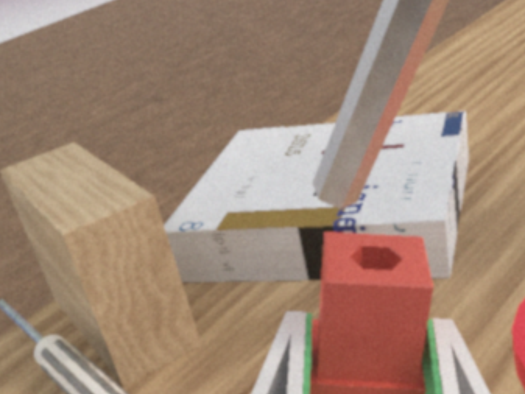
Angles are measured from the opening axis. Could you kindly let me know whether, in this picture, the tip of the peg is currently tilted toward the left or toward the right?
The tip is tilted toward the left.
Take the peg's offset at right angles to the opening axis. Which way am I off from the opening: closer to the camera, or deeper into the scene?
Deeper into the scene.
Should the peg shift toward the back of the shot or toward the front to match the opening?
Toward the front
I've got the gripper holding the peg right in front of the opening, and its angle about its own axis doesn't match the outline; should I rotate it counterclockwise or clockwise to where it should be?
Rotate it 13° counterclockwise.
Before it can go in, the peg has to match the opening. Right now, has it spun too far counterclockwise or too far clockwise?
clockwise
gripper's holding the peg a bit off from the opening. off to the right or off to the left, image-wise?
to the left
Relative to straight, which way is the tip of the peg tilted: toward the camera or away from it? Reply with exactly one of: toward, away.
away
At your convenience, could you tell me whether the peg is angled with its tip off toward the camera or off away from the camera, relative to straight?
Away
